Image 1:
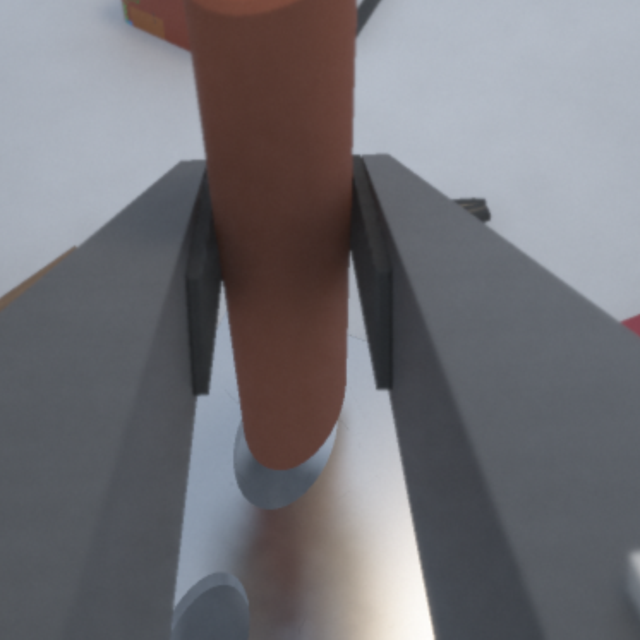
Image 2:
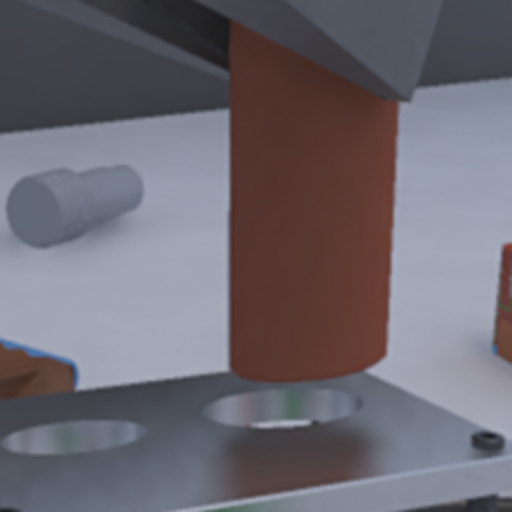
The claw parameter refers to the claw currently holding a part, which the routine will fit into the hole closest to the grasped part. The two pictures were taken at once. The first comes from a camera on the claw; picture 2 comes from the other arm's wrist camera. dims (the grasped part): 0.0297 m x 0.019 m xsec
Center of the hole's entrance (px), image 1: [286, 432]
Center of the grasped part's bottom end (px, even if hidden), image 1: [295, 396]
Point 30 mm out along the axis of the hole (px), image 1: [282, 349]
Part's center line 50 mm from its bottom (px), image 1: [287, 246]
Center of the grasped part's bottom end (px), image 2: [308, 365]
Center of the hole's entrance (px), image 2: [284, 406]
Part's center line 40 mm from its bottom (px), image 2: [315, 125]
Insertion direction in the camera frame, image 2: [-0.02, 0.93, 0.37]
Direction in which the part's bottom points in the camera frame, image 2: [0.01, 0.92, 0.39]
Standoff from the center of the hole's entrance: 7 mm
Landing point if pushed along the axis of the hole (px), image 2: [306, 405]
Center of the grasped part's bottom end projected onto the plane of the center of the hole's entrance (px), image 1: [296, 415]

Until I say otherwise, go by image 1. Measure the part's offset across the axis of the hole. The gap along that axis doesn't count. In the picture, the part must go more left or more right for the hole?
More left

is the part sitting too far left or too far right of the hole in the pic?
too far right

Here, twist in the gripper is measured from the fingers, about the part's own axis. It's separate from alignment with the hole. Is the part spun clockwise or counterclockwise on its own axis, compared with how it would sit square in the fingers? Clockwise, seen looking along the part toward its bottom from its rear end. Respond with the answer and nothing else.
Clockwise

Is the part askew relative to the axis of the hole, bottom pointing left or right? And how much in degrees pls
Right, 1°

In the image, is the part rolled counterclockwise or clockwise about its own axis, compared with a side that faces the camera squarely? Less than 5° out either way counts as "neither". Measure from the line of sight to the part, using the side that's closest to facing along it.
Clockwise

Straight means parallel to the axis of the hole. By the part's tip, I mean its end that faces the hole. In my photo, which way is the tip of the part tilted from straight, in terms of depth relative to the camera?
Away from the camera

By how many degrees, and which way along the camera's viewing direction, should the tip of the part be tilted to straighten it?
2° toward the camera

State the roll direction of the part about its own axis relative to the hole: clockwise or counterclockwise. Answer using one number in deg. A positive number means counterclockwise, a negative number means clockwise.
1

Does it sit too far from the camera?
Yes.

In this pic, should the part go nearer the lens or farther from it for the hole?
Nearer

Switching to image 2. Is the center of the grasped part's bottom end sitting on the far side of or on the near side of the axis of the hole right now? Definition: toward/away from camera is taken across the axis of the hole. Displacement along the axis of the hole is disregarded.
Far side
